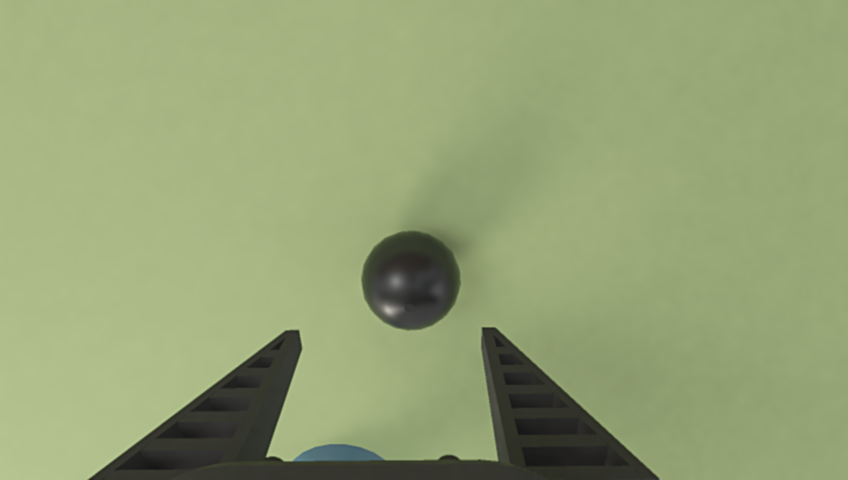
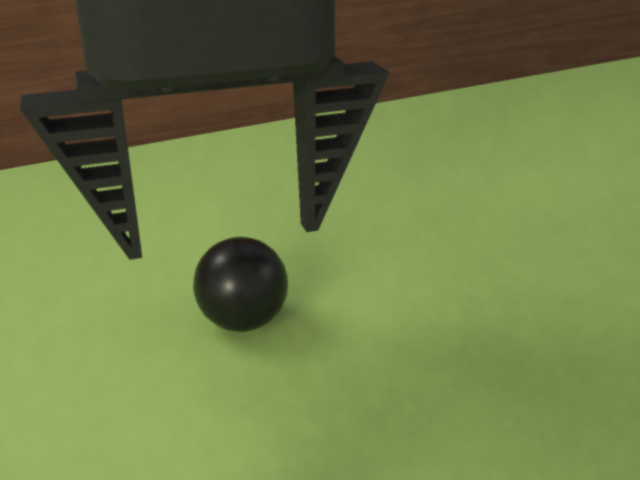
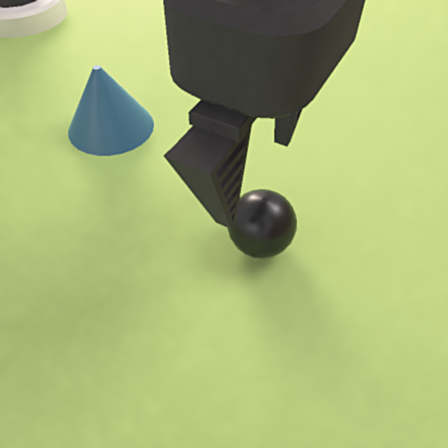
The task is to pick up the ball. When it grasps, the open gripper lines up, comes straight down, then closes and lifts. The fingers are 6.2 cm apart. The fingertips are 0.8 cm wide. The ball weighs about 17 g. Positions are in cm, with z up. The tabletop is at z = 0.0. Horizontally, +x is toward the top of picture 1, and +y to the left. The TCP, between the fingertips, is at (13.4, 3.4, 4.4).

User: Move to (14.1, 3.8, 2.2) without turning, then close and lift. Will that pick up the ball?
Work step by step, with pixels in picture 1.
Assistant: Open fingertips: (303, 289) and (466, 286)
Their height above the table: 2.2 cm
Way in: clear.
The fingers overlap it by 1.6 cm from their tips.
Width at the pads: 3.6 cm
Once gripped, the pads press on it about 10° from head-on.
Weight: about 17 g
Center of mass: (411, 279), 0.2 cm horizontally from the middle of where it's gripped
The pads can hold that.
Answer: Yes.
